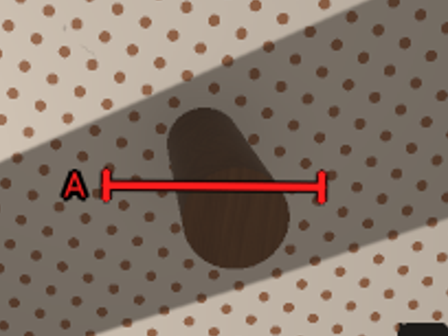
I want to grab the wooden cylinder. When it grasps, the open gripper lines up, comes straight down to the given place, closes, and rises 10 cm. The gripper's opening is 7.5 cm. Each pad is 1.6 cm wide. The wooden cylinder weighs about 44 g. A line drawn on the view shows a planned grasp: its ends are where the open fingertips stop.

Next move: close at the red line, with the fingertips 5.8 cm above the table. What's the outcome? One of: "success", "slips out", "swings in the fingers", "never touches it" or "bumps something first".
success
